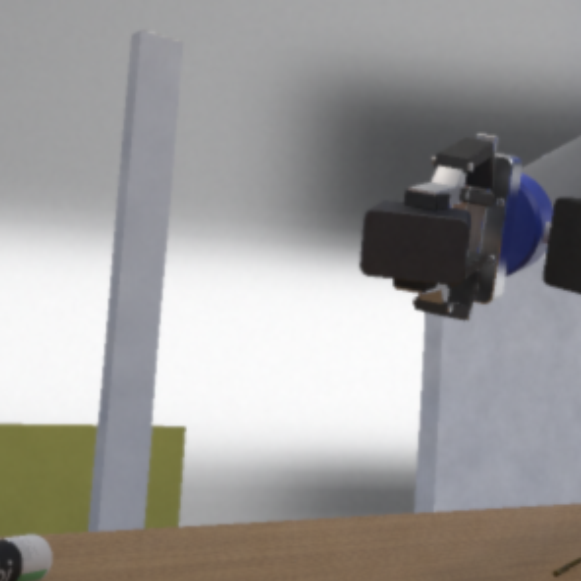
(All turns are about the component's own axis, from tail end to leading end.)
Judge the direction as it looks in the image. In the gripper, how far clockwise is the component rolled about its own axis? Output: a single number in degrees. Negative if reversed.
-2.4
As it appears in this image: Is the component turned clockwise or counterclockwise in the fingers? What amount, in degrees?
Counterclockwise, 2.4°
